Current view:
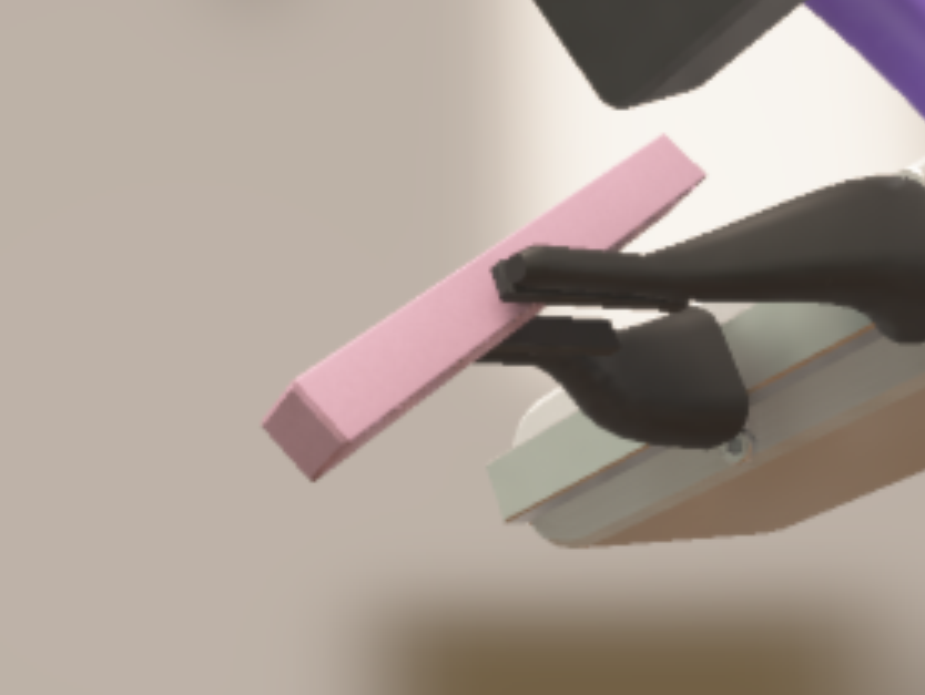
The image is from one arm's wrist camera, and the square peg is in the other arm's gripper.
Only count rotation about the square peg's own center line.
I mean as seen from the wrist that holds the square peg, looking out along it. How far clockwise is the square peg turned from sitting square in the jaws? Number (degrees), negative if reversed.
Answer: 8
